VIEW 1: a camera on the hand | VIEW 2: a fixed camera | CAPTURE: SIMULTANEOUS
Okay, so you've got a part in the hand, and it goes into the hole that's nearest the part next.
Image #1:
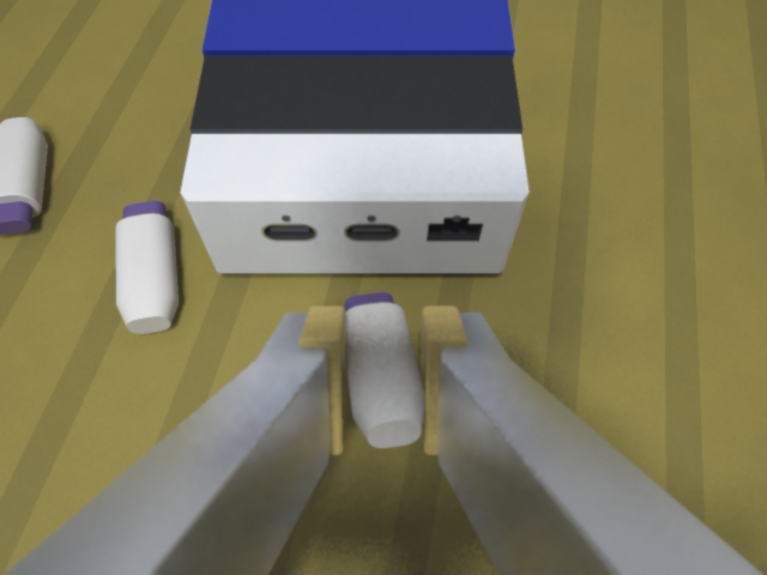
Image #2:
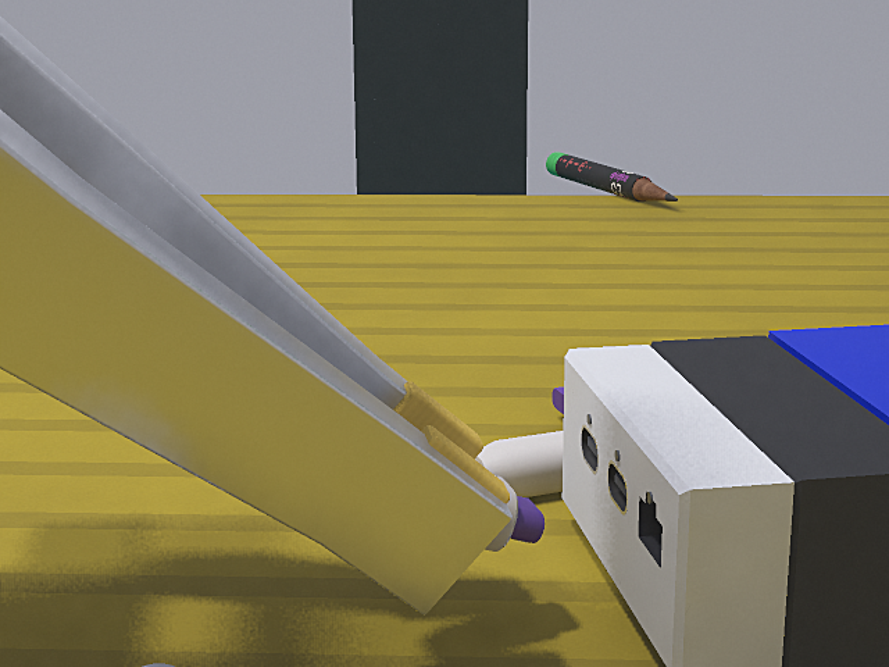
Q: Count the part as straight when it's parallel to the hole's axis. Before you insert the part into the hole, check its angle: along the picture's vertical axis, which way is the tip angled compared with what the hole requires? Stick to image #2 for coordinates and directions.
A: Down
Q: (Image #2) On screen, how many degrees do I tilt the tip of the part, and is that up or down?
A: 14°, up
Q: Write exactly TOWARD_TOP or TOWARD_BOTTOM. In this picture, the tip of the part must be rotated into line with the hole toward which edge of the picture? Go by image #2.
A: TOWARD_TOP
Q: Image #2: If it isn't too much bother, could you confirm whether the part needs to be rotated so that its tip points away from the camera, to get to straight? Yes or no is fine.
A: No
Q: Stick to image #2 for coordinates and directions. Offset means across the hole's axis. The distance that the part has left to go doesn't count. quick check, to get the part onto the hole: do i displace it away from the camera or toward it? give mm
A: toward the camera, 2.8 mm
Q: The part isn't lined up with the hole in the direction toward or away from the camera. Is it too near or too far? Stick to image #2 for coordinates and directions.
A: Too far
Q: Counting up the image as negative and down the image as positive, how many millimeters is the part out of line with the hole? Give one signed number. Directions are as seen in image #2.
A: +4.8 mm
